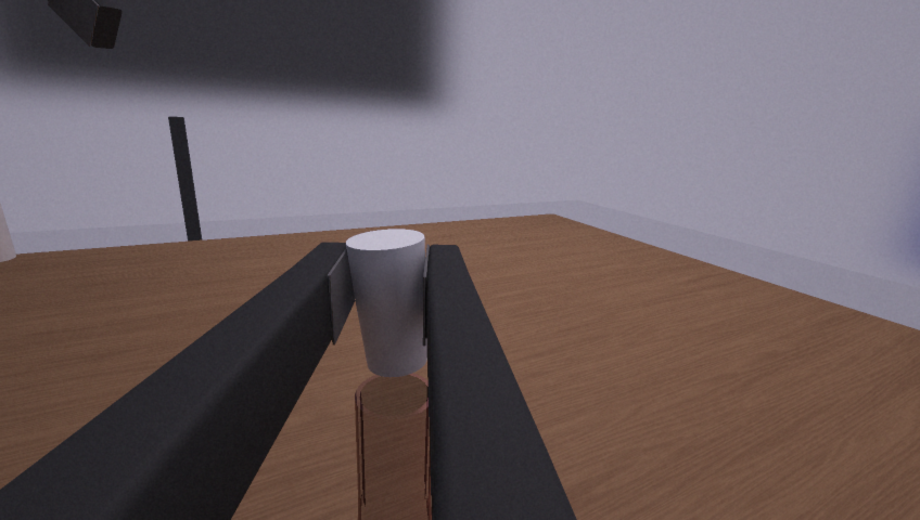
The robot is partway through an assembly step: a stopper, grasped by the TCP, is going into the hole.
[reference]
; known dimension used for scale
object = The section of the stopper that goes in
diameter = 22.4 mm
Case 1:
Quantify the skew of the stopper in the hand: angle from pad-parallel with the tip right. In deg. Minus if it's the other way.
4
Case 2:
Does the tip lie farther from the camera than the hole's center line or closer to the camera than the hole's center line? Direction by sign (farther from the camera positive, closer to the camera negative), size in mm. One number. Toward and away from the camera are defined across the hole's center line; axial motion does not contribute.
5.1
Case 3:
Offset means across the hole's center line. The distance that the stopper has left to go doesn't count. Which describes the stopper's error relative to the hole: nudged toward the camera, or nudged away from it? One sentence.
It's nudged away from the camera.
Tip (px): x=397, y=360
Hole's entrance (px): x=395, y=393
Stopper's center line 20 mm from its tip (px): x=392, y=305
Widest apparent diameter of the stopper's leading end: 60 px
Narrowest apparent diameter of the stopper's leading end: 31 px
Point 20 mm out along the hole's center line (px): x=395, y=339
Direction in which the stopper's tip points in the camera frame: [0.04, 0.95, 0.32]
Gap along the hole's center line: 9.4 mm
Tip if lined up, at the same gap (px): x=395, y=368
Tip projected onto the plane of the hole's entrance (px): x=397, y=384
